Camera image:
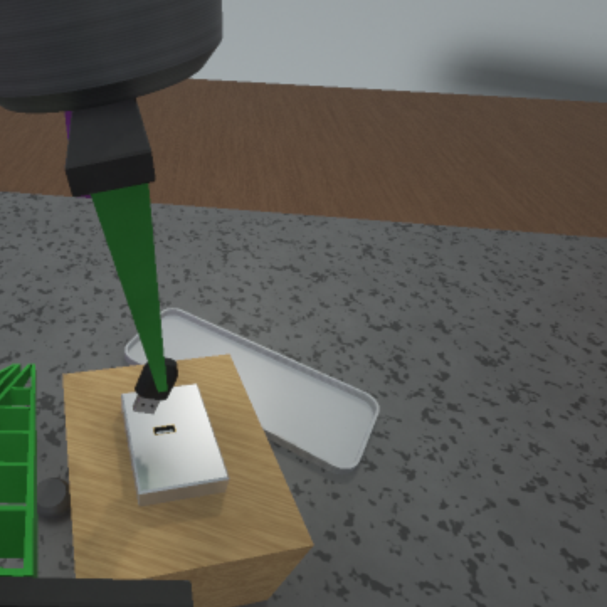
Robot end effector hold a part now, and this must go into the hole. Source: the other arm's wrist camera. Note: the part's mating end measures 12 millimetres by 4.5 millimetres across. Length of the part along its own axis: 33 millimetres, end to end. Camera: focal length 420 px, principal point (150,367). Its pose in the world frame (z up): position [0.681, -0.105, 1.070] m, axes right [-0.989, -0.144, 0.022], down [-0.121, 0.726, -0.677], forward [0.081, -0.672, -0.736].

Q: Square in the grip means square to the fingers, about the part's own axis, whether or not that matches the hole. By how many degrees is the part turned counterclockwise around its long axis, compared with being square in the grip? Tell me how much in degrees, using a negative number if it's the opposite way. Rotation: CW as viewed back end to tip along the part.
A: 4
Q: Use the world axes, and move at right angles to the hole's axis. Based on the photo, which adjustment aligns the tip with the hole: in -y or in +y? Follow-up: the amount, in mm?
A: -y, 5 mm
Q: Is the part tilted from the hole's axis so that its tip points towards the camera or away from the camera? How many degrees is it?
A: towards, 16°
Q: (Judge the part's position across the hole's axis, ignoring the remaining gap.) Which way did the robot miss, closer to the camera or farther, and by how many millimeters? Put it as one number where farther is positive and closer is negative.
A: -3 mm
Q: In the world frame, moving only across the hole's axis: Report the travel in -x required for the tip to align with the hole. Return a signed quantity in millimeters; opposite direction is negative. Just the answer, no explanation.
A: 12
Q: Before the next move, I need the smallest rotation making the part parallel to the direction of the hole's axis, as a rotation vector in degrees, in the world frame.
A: [-17, 17, 0]
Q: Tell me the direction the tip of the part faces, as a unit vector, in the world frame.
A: [0.29, 0.29, -0.91]
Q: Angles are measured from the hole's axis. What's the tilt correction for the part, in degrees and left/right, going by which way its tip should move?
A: 18° right
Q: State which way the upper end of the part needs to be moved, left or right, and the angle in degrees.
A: Left, 18 degrees
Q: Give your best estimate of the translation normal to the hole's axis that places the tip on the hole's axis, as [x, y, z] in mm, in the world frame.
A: [-12.0, -4.7, 0.0]
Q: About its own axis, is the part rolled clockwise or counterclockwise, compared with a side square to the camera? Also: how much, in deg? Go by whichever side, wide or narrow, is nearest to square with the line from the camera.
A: counterclockwise, 28°
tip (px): (143,410)
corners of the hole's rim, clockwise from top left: (153,427), (173,424), (175,431), (154,434)
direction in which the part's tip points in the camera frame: [-0.35, 0.79, 0.50]
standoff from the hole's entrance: 22 mm
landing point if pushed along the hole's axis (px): (142,433)
